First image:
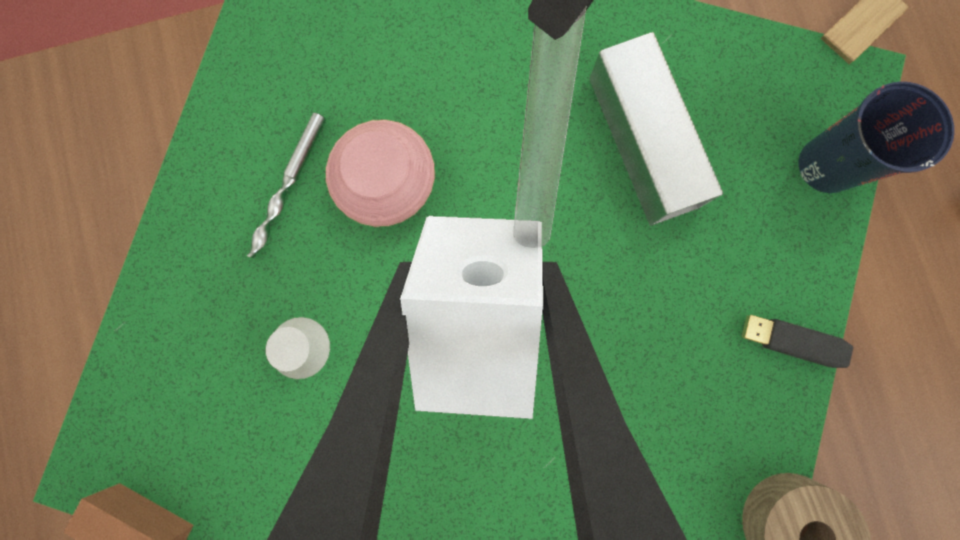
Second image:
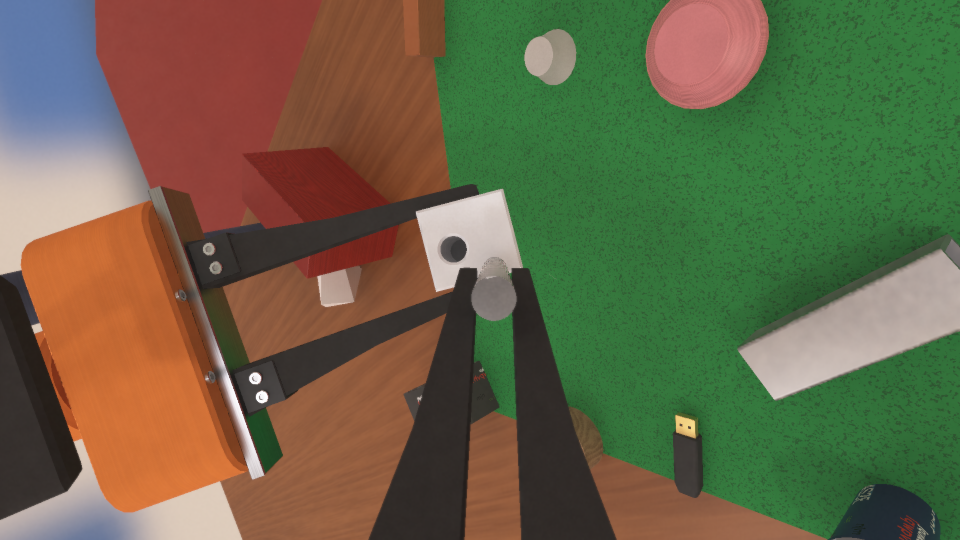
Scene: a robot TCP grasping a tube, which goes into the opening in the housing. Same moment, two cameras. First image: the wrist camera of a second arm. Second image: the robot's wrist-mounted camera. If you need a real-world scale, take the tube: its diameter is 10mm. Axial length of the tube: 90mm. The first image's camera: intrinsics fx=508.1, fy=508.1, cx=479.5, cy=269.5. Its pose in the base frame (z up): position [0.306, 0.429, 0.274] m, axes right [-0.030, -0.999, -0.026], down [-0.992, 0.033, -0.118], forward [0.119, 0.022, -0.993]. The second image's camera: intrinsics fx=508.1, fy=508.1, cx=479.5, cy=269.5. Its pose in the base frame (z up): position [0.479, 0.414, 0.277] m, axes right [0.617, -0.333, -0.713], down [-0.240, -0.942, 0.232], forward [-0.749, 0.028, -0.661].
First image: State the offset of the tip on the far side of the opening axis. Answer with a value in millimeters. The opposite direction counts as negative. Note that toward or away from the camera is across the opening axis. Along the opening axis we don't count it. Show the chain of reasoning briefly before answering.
Tip at (531, 238), opening at (482, 270)
Gap along the axis ≈ 0.8 mm
Pushed straight in, it lands at (530, 240)
Its miss has a component of 31.1 px to the far side
Scale that way ≈ 2.25 px/mm
Offset = 31.1 / 2.25 = 13.8 mm
=> 13.8
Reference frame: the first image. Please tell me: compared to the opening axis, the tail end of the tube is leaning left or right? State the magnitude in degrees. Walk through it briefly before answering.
Tip at (531, 238)
30 mm back along its center line: (544, 132)
If it were straight, that would be at (538, 132)
The difference has a component of 6.8 px right
At about 4.29 px/mm, that's 6.8 / 4.29 = 1.6 mm
Its tail end leans asin(1.6 / 30) = 3° that way, so its tip points left
=> 3° right
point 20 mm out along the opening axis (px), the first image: (482, 200)
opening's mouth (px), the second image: (453, 249)
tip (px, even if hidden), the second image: (494, 269)
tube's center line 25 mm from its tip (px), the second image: (494, 274)
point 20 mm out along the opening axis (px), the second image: (447, 248)
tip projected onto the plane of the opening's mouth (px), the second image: (494, 269)
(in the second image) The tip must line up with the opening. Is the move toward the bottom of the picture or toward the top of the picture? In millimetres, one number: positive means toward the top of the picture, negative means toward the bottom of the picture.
8.0
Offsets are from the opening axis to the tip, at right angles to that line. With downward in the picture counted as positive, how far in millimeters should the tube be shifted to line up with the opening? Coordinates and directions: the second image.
-8.0 mm
